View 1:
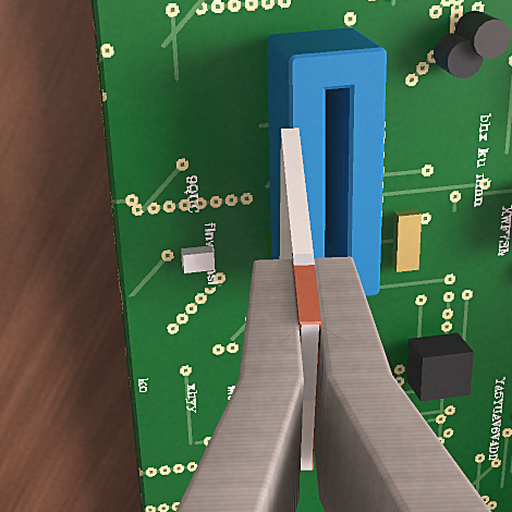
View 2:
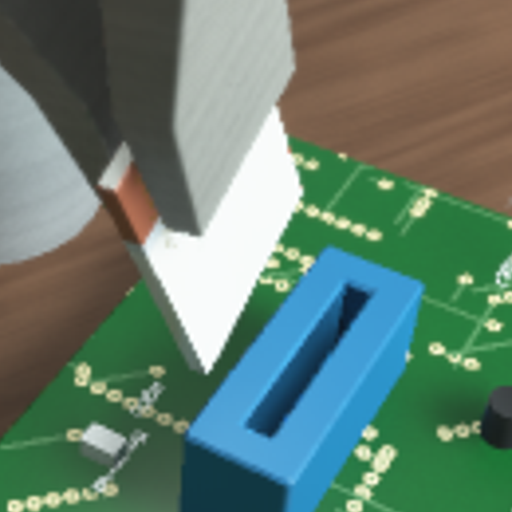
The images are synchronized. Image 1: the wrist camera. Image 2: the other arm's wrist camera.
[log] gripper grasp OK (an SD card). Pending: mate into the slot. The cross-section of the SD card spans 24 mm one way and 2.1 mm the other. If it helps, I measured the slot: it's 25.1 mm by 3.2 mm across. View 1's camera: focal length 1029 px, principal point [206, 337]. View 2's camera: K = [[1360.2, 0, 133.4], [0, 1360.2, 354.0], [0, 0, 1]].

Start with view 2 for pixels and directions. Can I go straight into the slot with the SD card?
No. Tilt the SD card's rear end 15° right and 15° farther from the camera, pivoting on its leading end. Move the SD card 7.6 mm right and 3.1 mm closer to the camera. Then push it straight in.
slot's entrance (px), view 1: [337, 183]
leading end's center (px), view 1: [288, 207]
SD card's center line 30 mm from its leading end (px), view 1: [305, 388]
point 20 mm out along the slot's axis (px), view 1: [383, 239]
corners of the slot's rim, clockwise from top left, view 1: [326, 90], [350, 88], [348, 269], [325, 271]
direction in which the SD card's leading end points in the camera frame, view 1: [-0.01, -0.73, 0.69]
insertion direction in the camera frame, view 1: [-0.15, -0.45, 0.88]
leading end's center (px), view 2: [248, 279]
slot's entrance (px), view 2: [310, 354]
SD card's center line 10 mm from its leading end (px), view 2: [226, 225]
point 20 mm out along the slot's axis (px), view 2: [332, 213]
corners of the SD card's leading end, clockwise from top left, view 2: [286, 189], [303, 193], [208, 375], [190, 369]
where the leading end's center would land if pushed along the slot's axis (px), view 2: [243, 324]
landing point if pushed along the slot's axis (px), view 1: [276, 189]
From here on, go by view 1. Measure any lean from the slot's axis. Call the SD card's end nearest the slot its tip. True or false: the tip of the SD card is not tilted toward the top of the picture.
False
